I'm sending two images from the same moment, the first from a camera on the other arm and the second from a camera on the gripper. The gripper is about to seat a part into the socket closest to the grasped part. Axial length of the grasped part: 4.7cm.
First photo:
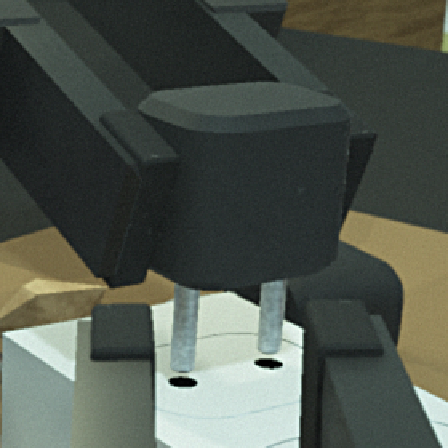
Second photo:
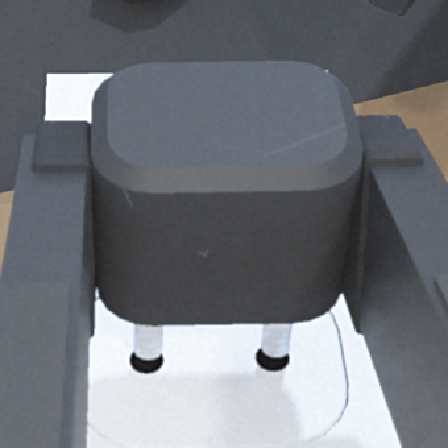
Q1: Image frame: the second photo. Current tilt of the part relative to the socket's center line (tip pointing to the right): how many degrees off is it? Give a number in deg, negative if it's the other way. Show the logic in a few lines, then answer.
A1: Tip at (211, 349)
30 mm back along its center line: (219, 206)
If it were straight, that would be at (219, 206)
The difference has a component of 0.0 px to the left
At about 7.48 px/mm, that's 0.0 / 7.48 = 0.0 mm
Its rear end leans asin(0.0 / 30) = 0° that way
Answer: 0
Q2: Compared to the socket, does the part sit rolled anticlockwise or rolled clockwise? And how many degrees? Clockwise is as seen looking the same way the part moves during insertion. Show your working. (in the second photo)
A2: Across its tip, its midline runs from (134, 350) to (289, 347)
Matched to the socket, that would run from (134, 350) to (289, 347)
So it's rolled about 0°
Answer: 0 degrees
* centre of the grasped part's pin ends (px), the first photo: (226, 359)
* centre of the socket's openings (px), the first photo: (226, 372)
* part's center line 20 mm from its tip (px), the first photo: (234, 252)
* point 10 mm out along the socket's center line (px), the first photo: (230, 320)
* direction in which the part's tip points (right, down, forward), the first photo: [-0.05, 0.92, 0.39]
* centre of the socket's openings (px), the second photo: (209, 359)
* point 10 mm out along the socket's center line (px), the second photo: (211, 315)
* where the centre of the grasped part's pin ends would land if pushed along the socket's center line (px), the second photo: (211, 359)
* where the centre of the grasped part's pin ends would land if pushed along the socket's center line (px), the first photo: (225, 372)
